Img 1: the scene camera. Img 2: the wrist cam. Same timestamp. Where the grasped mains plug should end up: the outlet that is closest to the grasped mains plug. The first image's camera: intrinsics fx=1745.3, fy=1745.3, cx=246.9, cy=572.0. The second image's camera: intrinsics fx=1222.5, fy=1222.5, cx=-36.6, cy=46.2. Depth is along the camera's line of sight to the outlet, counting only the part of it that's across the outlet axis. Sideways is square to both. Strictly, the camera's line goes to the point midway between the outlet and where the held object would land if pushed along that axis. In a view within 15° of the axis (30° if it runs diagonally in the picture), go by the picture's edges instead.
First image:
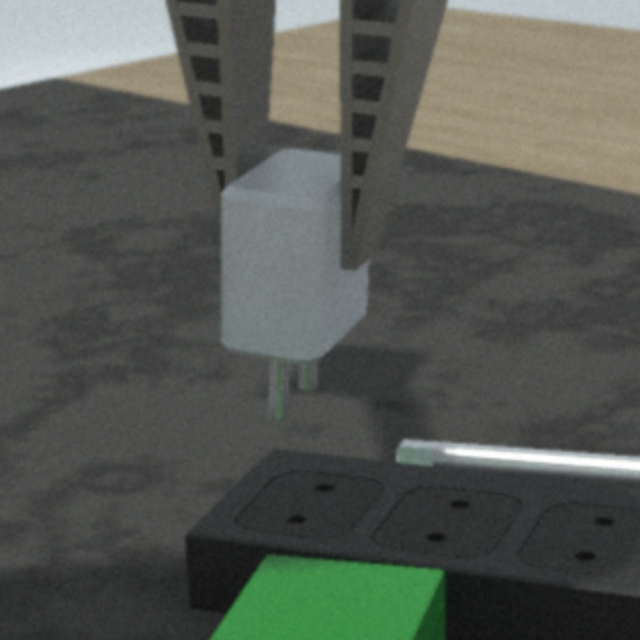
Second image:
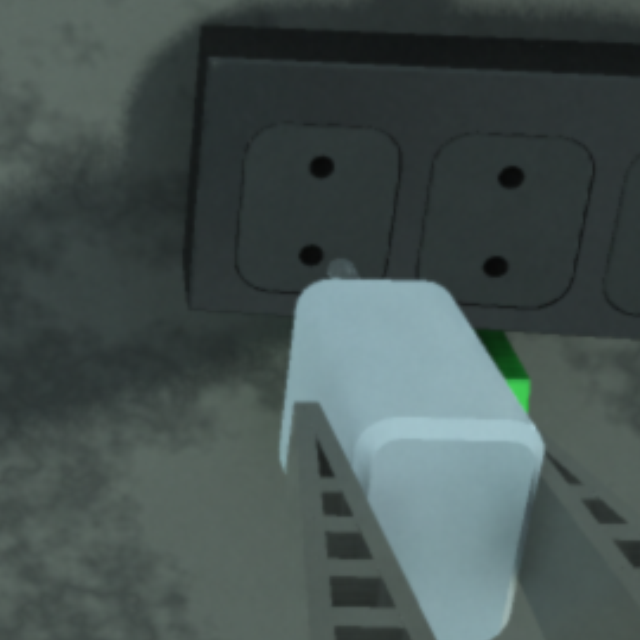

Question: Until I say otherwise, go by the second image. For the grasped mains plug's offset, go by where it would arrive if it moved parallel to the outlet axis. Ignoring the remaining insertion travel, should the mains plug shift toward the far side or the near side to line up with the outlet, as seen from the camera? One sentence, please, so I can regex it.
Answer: It should shift toward the near side.
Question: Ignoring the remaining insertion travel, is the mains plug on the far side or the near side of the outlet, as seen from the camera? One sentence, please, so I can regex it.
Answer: It is on the far side.
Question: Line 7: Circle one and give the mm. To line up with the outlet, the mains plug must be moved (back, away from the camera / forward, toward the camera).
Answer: Forward, toward the camera, 5.1 mm
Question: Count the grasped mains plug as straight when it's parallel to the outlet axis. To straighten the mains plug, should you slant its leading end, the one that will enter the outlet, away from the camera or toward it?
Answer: away
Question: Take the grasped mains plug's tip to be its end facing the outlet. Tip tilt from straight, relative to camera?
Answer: 3° toward the camera.
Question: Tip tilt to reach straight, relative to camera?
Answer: 3° away from the camera.
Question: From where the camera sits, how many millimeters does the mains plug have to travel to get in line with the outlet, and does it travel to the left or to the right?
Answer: 3.1 mm, to the right
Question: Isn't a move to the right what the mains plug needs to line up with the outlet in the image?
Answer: Yes
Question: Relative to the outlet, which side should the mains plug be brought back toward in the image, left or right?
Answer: Right
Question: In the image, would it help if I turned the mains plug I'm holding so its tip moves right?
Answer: Yes
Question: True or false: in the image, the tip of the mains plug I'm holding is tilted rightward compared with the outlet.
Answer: False
